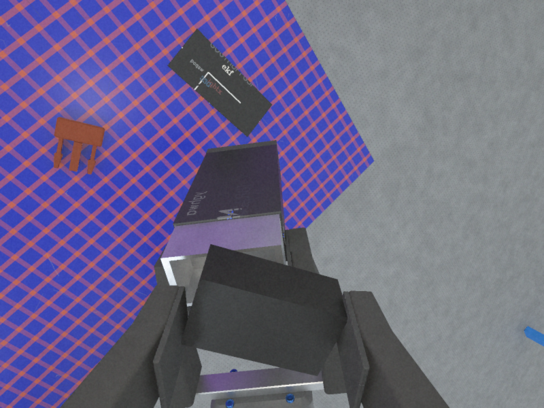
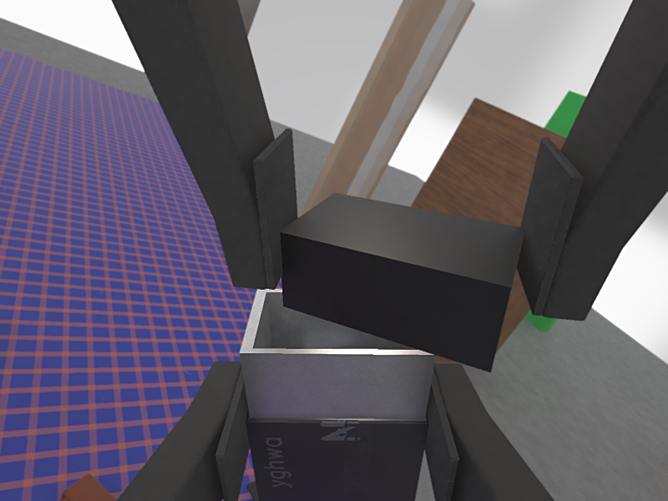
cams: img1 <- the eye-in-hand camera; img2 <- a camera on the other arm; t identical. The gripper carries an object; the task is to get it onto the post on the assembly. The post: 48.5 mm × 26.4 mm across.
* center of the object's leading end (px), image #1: (264, 290)
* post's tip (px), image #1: (226, 277)
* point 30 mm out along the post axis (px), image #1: (217, 335)
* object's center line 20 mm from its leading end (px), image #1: (263, 328)
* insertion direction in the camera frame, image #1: [-0.01, -0.46, 0.89]
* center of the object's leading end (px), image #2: (397, 304)
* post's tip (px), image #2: (337, 318)
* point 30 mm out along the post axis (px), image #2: (338, 221)
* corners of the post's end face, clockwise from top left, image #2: (257, 288), (419, 290), (436, 354), (239, 353)
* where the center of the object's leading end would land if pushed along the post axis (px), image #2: (394, 325)
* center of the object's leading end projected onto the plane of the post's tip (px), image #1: (264, 278)
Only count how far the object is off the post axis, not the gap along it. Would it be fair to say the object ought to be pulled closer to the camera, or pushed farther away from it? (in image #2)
pushed
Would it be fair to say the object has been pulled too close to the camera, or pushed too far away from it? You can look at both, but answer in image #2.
pulled
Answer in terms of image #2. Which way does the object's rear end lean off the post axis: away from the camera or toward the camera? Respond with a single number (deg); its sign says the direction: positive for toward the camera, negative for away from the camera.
-3
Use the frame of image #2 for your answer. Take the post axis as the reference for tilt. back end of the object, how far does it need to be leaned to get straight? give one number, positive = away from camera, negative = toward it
-3°
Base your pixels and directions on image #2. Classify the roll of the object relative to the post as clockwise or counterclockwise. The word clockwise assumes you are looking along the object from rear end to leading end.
clockwise
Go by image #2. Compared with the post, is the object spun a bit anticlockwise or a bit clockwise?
clockwise
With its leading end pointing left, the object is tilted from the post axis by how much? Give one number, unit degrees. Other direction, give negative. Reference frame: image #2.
0
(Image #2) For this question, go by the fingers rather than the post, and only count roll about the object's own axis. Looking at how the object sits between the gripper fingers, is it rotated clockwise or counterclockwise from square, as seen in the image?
Clockwise
